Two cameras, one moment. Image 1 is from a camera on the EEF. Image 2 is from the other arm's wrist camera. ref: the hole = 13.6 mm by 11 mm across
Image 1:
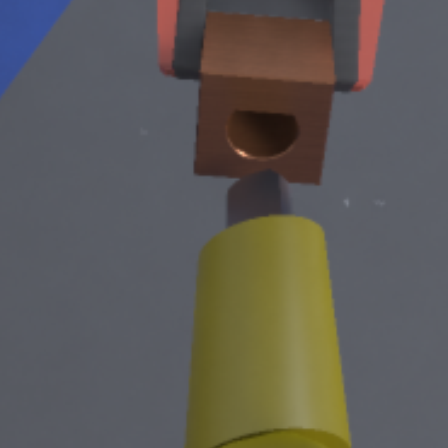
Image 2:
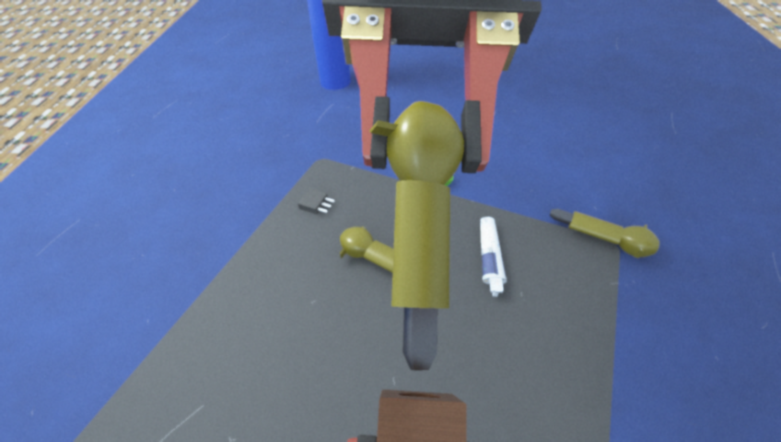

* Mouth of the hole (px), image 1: (262, 130)
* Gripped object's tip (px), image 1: (259, 180)
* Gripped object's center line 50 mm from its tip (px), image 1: (264, 378)
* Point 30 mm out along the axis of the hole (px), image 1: (260, 244)
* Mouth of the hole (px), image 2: (419, 395)
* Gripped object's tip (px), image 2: (419, 369)
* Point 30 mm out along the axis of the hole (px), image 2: (422, 301)
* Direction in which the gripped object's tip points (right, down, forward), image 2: [-0.04, 0.98, -0.19]
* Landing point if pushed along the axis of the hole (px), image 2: (418, 393)
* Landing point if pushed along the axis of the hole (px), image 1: (259, 154)

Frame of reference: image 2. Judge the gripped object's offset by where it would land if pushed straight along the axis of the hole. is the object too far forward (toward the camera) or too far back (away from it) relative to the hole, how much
too far back, 6 mm

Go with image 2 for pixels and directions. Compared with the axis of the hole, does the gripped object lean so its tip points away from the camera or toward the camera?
Away

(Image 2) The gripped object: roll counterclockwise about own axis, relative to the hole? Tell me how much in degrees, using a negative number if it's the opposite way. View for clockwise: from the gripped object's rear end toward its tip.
22.7

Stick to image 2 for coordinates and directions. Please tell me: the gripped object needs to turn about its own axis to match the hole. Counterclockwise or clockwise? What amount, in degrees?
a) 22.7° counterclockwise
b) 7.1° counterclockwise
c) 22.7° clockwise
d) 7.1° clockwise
c

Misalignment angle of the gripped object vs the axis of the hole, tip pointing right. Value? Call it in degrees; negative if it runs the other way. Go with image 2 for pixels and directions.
0.3

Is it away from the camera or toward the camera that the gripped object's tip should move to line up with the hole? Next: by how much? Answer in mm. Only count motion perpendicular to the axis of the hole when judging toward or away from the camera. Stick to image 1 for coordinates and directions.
Toward, 6 mm

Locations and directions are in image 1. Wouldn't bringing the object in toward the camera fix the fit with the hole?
Yes

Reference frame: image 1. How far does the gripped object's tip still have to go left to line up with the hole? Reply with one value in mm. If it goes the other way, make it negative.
0
